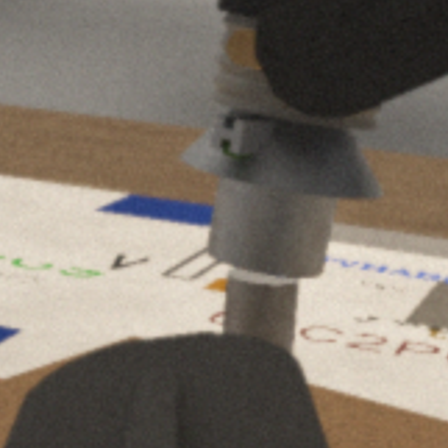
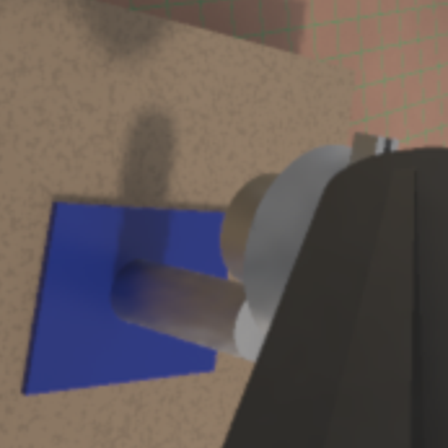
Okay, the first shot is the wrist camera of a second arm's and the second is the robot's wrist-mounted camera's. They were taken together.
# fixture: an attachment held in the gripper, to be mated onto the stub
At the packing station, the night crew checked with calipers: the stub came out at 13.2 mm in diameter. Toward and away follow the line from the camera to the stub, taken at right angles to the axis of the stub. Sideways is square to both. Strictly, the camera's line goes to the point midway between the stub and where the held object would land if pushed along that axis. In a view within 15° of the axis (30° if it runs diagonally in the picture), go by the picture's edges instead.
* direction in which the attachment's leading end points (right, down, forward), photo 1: [-0.16, 0.97, 0.16]
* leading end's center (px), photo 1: [264, 262]
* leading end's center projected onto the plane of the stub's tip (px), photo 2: [234, 222]
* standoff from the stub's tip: 7.4 mm
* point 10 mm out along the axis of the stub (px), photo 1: [268, 221]
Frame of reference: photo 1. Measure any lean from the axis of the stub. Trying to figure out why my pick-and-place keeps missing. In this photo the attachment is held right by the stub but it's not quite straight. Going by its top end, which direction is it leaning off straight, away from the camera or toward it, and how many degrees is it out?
Away from the camera, 2°
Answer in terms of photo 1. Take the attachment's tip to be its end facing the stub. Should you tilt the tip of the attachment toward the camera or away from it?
away
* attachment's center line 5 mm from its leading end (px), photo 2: [282, 234]
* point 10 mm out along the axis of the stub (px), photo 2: [299, 336]
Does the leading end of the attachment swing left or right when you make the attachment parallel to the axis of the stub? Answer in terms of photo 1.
right
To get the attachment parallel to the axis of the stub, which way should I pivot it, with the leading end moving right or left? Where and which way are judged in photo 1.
right
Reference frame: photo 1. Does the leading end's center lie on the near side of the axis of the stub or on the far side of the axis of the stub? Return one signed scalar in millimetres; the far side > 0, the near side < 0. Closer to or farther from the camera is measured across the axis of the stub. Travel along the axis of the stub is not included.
-21.4
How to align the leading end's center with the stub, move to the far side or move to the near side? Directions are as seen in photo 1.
far side
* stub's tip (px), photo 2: [260, 324]
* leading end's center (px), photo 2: [263, 228]
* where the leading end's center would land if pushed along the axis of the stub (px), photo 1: [260, 305]
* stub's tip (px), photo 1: [263, 275]
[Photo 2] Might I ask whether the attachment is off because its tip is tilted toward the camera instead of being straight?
No
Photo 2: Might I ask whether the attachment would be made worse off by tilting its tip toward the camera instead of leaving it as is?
No
